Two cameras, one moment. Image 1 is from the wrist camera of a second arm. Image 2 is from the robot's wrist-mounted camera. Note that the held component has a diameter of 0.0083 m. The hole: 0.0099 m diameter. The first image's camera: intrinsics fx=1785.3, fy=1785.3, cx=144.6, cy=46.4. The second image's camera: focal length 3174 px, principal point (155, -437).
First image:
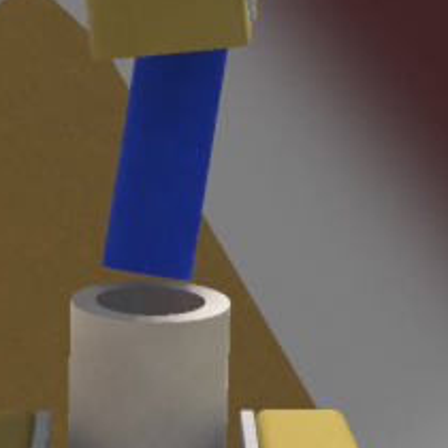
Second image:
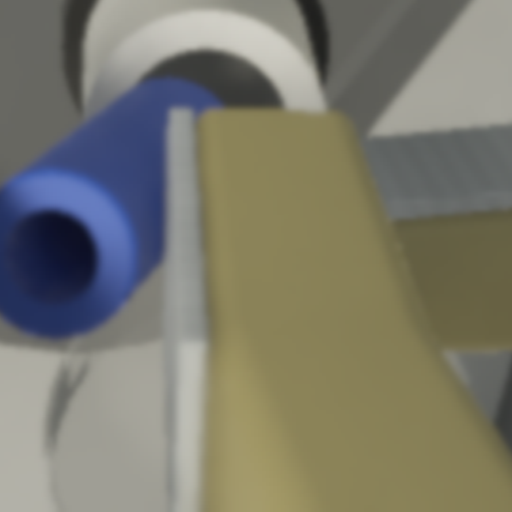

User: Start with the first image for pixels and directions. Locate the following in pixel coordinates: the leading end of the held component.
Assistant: (146, 272)

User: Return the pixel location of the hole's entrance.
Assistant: (150, 300)

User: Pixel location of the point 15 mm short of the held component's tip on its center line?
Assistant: (172, 108)

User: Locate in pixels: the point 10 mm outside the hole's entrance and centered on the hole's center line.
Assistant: (153, 191)

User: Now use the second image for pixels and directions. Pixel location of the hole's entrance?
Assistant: (205, 129)

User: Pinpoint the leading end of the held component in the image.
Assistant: (168, 148)

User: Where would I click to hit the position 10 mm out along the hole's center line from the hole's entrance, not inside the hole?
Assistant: (211, 180)

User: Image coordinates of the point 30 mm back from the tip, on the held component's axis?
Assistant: (58, 250)

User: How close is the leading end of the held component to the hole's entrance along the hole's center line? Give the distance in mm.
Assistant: 2.0 mm

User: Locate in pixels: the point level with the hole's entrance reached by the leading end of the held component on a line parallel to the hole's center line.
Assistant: (167, 138)

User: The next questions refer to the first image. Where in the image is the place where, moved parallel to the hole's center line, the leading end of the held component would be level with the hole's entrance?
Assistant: (145, 293)

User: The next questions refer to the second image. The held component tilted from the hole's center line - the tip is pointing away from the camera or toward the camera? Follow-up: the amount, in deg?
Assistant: Away, 8 degrees

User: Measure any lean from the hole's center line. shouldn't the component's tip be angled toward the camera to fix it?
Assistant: yes

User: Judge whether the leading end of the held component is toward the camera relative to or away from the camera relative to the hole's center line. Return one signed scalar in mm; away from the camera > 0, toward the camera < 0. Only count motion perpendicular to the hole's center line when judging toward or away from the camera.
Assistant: 0.4

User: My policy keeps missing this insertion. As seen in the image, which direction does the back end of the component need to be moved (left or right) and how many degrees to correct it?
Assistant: Right, 11 degrees

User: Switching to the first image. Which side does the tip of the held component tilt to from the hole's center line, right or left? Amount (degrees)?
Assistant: Left, 8 degrees

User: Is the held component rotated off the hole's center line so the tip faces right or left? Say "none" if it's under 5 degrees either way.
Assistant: Left
